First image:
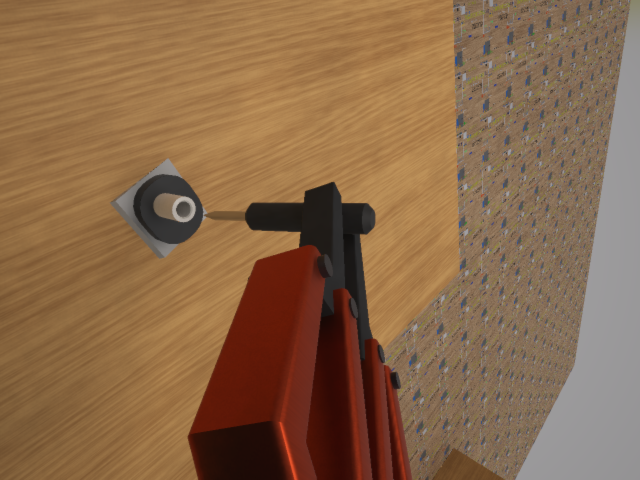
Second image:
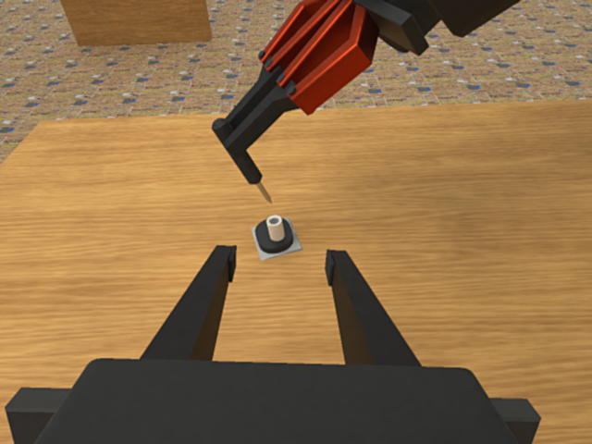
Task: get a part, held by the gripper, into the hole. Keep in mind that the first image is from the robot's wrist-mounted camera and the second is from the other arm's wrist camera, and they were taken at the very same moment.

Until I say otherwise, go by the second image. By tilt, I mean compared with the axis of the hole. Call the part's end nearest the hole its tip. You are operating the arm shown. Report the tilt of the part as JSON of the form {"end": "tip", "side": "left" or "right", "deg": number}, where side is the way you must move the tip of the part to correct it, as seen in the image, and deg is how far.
{"end": "tip", "side": "left", "deg": 18}
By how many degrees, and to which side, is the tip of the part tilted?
18° to the right
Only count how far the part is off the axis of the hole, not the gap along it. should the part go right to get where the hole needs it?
no
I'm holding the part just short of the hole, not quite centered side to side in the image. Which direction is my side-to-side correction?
Leftward.
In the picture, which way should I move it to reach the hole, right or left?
left
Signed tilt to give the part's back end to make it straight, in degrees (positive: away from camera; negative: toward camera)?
-5°
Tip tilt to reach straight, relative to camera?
5° away from the camera.
